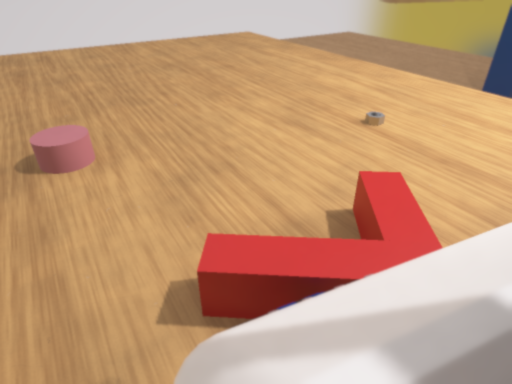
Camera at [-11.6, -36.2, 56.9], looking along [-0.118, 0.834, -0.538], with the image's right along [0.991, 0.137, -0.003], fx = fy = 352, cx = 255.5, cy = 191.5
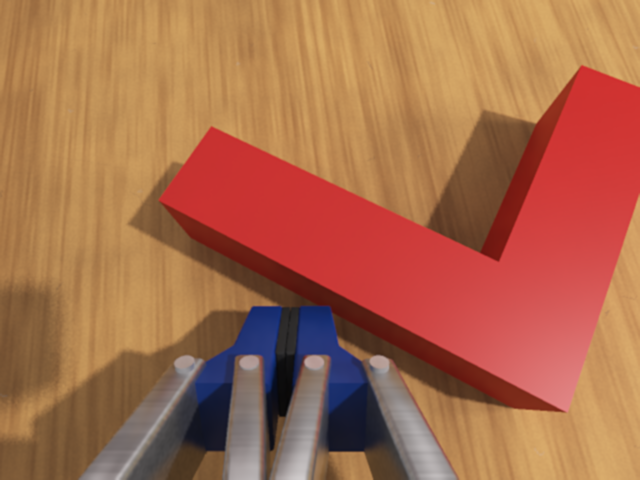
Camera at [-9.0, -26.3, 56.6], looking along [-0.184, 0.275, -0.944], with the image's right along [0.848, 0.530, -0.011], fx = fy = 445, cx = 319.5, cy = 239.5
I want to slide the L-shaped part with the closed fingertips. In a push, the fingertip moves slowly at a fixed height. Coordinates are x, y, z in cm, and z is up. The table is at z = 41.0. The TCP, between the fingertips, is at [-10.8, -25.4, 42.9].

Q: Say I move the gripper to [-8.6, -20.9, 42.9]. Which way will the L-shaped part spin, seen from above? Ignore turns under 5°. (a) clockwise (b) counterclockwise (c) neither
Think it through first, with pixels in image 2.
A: The push goes from [292, 336] to [424, 251].
In image 2, it goes mostly right.
The center of mass is at [441, 241].
The push's line passes through the center of mass.
Pushing right, through the center of mass, slides it with almost no turn.
Answer: c

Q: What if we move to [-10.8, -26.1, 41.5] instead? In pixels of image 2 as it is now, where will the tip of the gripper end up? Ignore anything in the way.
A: [284, 358]
